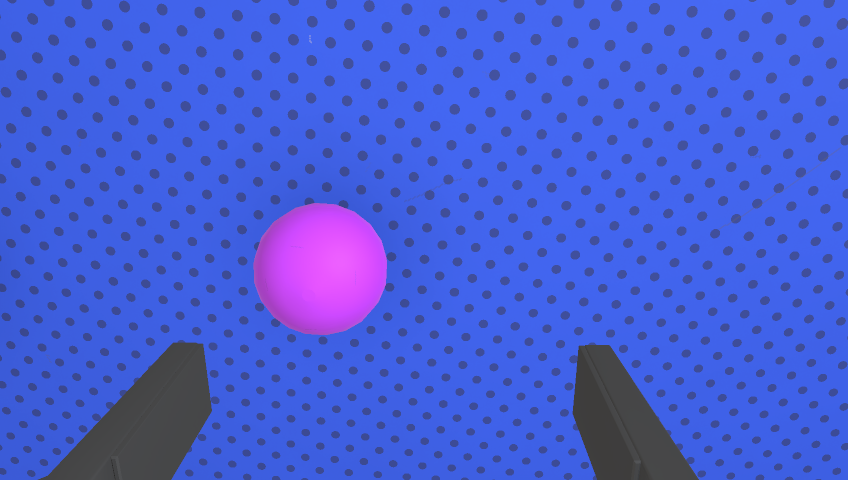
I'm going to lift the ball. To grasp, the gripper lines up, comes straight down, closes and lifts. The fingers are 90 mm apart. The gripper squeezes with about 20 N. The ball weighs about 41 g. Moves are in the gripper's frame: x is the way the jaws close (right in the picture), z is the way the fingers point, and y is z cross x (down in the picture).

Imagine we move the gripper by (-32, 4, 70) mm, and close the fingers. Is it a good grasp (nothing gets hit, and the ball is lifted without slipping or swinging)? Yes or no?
No
